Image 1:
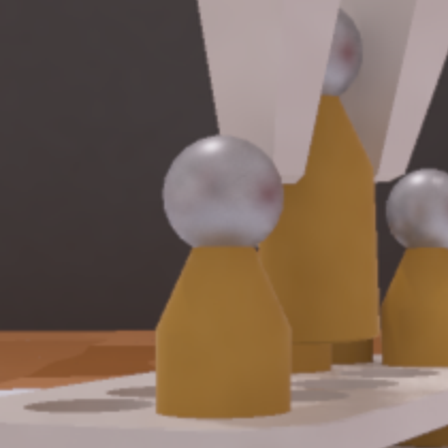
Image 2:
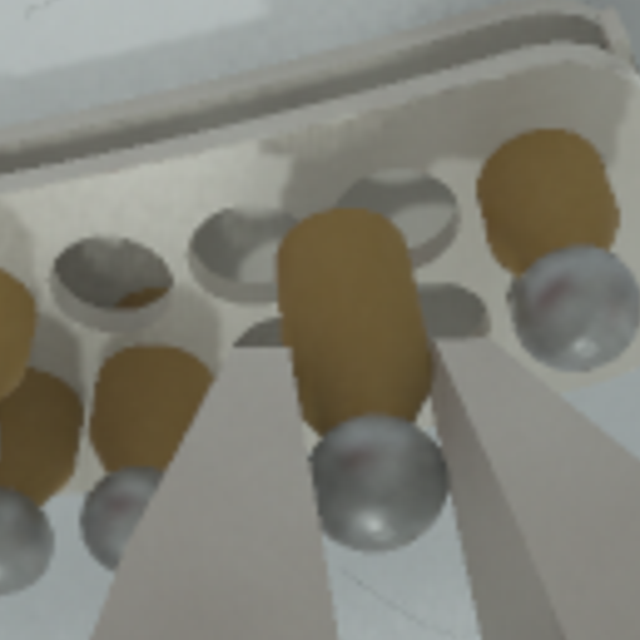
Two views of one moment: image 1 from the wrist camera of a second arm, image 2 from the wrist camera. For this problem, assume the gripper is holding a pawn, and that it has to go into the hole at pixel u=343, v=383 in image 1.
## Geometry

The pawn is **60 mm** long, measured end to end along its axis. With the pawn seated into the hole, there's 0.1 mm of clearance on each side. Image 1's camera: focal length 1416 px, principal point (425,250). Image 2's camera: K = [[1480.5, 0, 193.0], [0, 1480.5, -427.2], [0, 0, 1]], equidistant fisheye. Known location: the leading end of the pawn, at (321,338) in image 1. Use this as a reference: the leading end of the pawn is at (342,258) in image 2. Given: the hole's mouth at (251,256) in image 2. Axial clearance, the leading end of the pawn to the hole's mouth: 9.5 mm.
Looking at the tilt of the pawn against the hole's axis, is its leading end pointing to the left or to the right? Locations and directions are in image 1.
right
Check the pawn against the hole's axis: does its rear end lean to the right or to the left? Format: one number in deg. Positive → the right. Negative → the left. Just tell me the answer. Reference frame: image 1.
-2
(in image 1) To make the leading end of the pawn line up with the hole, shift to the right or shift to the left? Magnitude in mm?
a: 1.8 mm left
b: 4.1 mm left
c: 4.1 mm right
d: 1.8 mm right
c
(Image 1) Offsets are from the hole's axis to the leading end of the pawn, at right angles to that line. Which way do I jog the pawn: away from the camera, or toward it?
away
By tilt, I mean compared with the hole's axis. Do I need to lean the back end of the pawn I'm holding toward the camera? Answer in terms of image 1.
No.
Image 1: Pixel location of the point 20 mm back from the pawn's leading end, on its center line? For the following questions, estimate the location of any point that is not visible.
(316,226)
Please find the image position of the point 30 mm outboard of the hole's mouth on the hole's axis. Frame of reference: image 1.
(343,224)
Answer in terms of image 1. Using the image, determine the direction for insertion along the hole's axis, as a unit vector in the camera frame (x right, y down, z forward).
[0.00, 1.00, 0.00]
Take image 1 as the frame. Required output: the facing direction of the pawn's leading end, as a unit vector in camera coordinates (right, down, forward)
[0.04, 1.00, 0.04]
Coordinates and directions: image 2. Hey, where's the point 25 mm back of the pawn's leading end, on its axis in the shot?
(357,359)
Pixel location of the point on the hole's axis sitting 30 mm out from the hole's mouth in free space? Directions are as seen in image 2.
(247,372)
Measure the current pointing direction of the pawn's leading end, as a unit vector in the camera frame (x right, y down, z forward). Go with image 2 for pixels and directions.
[0.00, -0.18, 0.98]
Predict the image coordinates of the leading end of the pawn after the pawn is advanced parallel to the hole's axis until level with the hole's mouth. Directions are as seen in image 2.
(339,225)
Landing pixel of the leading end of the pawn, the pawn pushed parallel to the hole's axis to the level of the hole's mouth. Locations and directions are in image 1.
(321,391)
